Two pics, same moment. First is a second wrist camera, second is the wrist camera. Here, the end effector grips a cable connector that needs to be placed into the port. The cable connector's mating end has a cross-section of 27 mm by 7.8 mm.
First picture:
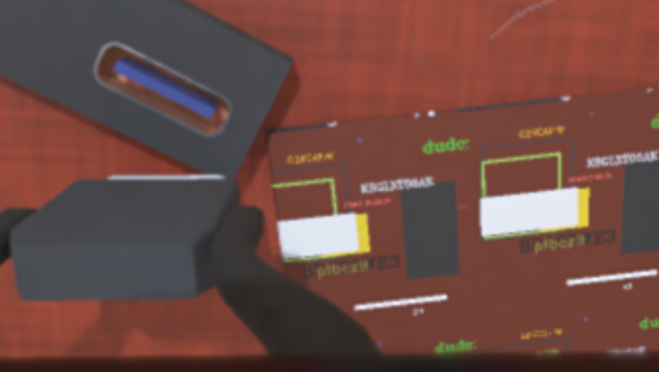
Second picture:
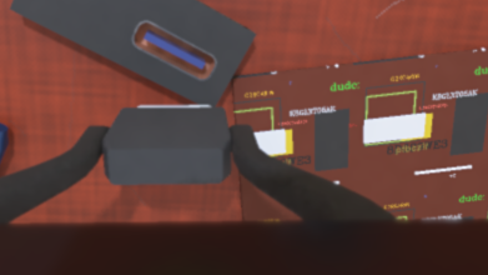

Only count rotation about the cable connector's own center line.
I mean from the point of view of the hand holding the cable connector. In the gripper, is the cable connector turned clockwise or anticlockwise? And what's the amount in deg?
0°
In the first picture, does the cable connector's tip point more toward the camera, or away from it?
Away
